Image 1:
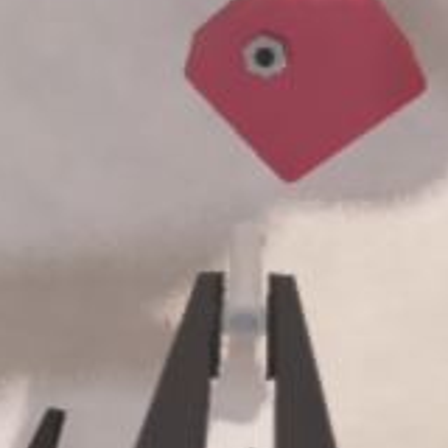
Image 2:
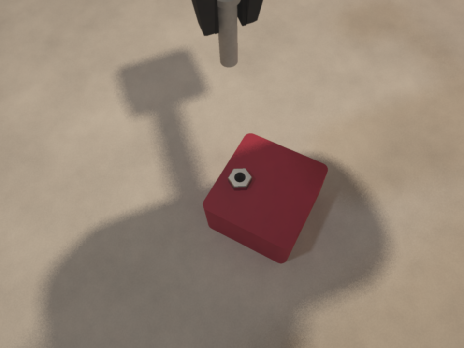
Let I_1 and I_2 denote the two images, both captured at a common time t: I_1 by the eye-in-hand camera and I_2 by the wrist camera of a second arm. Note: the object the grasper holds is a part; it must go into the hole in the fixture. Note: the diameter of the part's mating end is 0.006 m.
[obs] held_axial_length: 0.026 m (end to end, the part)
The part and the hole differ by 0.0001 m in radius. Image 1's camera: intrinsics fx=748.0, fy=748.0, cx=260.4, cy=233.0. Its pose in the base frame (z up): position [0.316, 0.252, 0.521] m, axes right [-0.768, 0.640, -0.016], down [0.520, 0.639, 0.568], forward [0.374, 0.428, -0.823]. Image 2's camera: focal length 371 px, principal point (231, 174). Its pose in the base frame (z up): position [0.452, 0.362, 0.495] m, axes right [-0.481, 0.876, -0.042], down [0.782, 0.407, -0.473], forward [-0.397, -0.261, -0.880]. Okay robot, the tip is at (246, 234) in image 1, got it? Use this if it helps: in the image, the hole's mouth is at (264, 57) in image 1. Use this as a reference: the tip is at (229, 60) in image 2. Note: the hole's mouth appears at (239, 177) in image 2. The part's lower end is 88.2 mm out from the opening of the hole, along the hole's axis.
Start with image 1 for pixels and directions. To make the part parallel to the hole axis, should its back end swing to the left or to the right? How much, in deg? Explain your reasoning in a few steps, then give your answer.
Tip at (246, 234)
20 mm back along its center line: (244, 301)
If it were straight, that would be at (243, 300)
The difference has a component of 1.7 px to the right
At about 5.84 px/mm, that's 1.7 / 5.84 = 0.3 mm
Its back end leans asin(0.3 / 20) = 1° that way, so its tip points to the left
So: 1 degree left
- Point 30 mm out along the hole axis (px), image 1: (263, 101)
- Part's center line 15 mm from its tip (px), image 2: (227, 23)
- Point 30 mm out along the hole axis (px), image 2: (238, 147)
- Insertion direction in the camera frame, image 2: [0.04, 0.47, 0.88]
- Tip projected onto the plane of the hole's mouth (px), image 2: (236, 180)
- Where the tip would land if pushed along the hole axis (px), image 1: (256, 61)
